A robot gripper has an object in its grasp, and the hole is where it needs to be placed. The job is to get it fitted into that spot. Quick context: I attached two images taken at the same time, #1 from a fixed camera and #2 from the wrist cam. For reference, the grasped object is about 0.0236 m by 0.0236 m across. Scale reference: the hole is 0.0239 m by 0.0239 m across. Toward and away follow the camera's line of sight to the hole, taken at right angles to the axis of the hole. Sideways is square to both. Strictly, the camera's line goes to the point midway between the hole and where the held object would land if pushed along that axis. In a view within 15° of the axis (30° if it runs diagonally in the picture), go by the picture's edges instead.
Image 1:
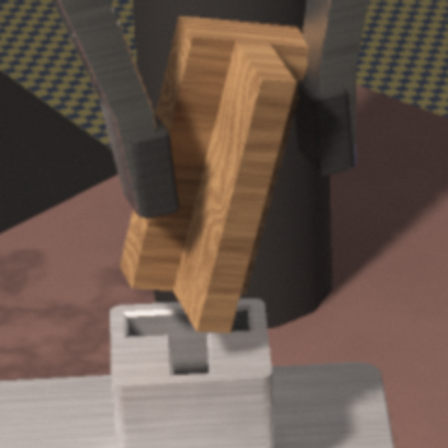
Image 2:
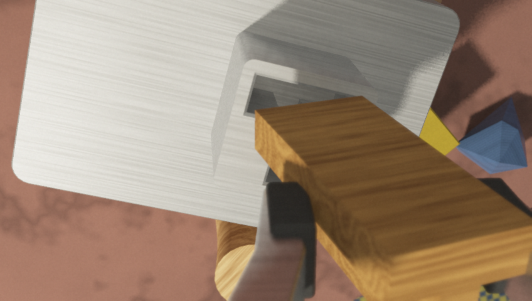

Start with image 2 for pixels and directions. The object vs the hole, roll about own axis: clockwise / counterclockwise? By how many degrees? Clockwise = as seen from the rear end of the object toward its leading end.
Counterclockwise, 15°
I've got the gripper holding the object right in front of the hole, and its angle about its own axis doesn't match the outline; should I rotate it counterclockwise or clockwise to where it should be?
Rotate it 15° clockwise.
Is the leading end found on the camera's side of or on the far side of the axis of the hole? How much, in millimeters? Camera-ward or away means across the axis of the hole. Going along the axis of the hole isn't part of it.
Far side, 1 mm
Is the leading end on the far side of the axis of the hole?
Yes
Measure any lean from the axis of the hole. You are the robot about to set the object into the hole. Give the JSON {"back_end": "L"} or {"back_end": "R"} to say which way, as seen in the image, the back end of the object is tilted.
{"back_end": "R"}
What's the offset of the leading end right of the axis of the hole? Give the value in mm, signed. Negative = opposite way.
+1
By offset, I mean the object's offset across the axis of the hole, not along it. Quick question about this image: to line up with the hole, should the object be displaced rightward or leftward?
It should be displaced leftward.
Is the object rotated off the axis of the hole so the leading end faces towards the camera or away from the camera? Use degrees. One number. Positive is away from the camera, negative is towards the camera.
-9
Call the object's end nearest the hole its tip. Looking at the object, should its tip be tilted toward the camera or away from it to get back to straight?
away
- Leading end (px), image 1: (194, 300)
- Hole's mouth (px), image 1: (189, 340)
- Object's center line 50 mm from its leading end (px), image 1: (254, 64)
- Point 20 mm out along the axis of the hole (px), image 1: (184, 249)
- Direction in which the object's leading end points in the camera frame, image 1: [-0.25, 0.81, 0.53]
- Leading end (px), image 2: (307, 154)
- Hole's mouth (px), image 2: (294, 138)
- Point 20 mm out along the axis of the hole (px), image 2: (309, 176)
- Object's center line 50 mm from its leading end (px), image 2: (446, 297)
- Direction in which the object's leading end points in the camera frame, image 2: [-0.36, -0.41, 0.84]
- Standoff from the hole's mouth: 9 mm
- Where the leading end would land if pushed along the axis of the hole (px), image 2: (301, 139)
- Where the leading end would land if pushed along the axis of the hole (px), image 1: (197, 340)
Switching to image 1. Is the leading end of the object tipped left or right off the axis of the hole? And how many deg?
Left, 15°
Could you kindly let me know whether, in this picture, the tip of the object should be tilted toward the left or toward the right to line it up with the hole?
The tip should be tilted toward the right.
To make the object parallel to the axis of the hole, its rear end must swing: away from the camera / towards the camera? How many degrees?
Towards, 1°
